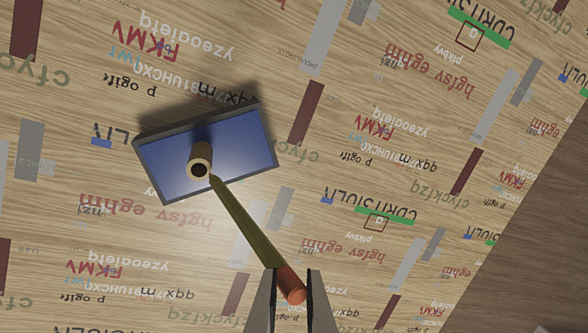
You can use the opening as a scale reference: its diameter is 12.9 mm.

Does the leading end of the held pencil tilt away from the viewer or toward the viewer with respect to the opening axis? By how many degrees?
away, 4°
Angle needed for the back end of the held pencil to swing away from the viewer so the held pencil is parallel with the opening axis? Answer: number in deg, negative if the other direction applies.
4
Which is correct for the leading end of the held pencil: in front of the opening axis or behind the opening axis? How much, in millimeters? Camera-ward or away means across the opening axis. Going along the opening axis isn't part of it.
behind, 0.9 mm
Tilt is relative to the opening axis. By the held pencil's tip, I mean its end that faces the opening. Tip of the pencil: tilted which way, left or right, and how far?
14° to the left
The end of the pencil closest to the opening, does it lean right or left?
It leans left.
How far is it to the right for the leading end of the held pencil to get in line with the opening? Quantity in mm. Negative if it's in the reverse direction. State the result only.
-8.1
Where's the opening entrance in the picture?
(199, 170)
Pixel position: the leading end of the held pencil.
(209, 173)
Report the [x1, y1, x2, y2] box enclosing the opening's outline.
[190, 162, 207, 177]
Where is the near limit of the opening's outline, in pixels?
(199, 162)
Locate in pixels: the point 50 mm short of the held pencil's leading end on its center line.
(226, 196)
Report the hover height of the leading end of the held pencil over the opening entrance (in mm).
2.3 mm
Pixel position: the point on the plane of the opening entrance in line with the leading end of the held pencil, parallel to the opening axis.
(209, 172)
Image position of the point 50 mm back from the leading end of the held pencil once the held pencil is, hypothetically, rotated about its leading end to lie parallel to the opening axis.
(207, 201)
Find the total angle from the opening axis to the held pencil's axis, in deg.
15°
